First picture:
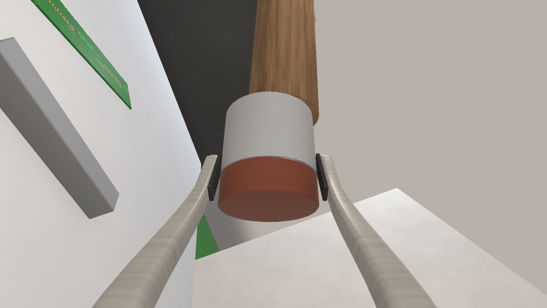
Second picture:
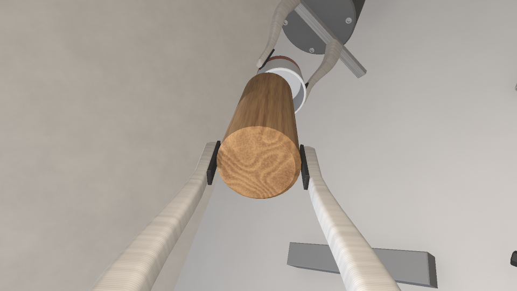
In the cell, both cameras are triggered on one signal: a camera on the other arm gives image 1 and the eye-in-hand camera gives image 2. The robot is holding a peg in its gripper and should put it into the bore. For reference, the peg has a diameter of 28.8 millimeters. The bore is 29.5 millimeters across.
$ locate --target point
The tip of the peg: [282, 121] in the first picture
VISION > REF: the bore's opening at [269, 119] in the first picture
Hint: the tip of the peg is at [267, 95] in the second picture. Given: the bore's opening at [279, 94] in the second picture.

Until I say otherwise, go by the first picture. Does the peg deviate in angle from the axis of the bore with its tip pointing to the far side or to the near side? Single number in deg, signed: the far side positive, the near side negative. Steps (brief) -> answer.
Tip at [282, 121]
50 mm back along its center line: [284, 34]
If it were straight, that would be at [281, 35]
The difference has a component of 1.5 px to the near side
At about 1.76 px/mm, that's 1.5 / 1.76 = 0.9 mm
Its rear end leans asin(0.9 / 50) = 1° that way, so its tip points to the far side
Answer: 1
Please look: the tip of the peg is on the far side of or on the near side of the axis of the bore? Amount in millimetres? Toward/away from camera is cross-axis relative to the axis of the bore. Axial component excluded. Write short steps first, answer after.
The first picture: tip at [282, 121], bore at [269, 119]
The second picture: tip at [267, 95], bore at [279, 94]
Let g be the gap along the axis, d the offset away from the first picture's camera, and s the offset to the right in the first picture
s ≈ 5.2 mm
In the first picture it looks -0.7 mm out along the axis: 0.82 g - 0.58 d + 0.02 s = -0.7
In the second picture it looks 0.2 mm out along the axis: 0.32 g + 0.65 d - 0.69 s = 0.2
Solving: g = 2.3 mm, d = 4.7 mm
Answer: 4.7 mm to the far side
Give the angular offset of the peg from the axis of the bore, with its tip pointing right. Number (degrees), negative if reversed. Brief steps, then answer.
Tip at [282, 121]
50 mm back along its center line: [284, 34]
If it were straight, that would be at [281, 35]
The difference has a component of 3.8 px right
At about 2.08 px/mm, that's 3.8 / 2.08 = 1.8 mm
Its rear end leans asin(1.8 / 50) = 2° that way, so its tip points left
Answer: -2
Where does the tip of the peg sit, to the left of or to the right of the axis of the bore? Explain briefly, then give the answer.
Tip at [282, 121], bore at [269, 119]
Gap along the axis ≈ 2.4 mm
Pushed straight in, it lands at [282, 126]
Its miss has a component of 13.4 px right
Scale that way ≈ 2.59 px/mm
Offset = 13.4 / 2.59 = 5.2 mm
Answer: right
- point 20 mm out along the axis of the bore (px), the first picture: [269, 79]
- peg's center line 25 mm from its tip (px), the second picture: [265, 110]
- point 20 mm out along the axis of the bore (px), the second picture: [279, 107]
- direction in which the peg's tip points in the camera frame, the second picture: [0.07, -0.46, 0.89]
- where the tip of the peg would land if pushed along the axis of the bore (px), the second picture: [267, 94]
